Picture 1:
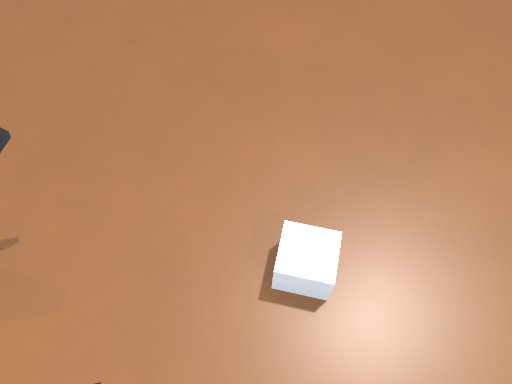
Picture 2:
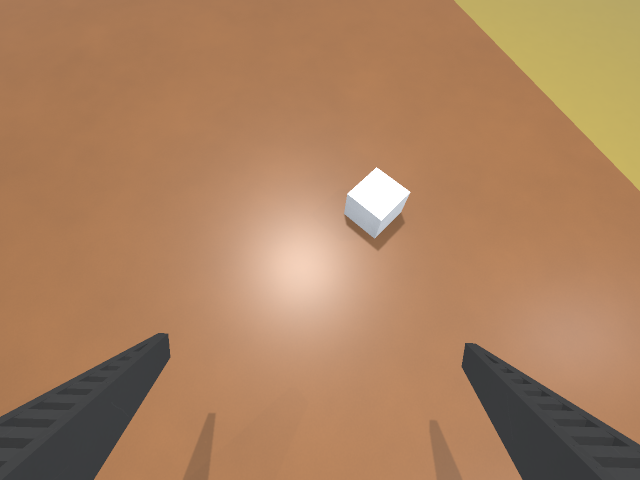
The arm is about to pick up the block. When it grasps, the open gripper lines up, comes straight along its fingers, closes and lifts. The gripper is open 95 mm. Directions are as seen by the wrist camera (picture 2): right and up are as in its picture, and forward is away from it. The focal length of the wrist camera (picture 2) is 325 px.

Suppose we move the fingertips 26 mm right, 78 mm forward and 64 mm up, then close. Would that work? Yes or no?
Yes

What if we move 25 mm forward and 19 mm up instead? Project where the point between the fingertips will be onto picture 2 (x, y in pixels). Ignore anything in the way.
[317, 282]

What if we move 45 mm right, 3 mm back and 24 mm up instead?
[459, 277]
